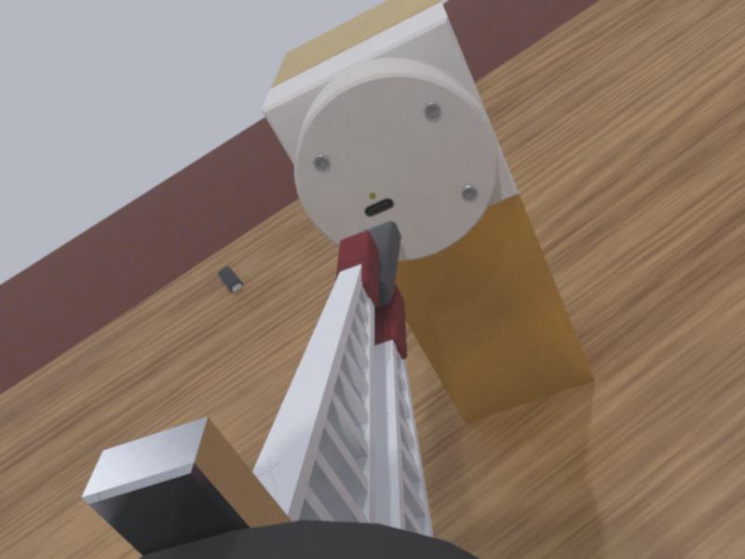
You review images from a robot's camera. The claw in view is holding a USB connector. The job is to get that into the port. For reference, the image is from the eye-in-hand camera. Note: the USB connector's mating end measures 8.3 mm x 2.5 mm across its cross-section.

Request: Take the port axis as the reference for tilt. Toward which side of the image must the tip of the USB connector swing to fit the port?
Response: Left

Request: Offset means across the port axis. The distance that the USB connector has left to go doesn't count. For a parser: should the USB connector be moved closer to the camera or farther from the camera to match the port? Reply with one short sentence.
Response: It should be moved closer to the camera.

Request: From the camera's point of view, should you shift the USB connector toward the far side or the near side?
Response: The near side

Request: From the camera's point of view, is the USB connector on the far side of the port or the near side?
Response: The far side

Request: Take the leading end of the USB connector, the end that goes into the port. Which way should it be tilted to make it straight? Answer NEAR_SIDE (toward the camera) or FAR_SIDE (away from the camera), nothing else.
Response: NEAR_SIDE

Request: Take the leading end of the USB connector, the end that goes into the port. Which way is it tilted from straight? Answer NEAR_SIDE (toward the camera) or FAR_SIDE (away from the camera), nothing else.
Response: FAR_SIDE

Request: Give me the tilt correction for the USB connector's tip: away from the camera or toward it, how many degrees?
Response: Toward the camera, 10°
